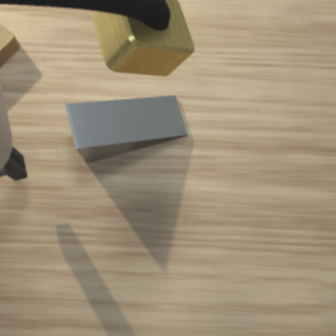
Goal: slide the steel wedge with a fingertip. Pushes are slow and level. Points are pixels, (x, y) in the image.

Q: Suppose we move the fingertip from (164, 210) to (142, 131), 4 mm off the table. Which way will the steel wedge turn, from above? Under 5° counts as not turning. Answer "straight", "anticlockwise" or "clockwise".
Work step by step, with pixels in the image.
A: In the image, it goes mostly up.
The center of mass is at (115, 127). Projected to the push's height, it's at (116, 131).
The push's line passes right of the center of mass.
Pushing up, right of the center of mass, turns it counterclockwise.
Answer: anticlockwise
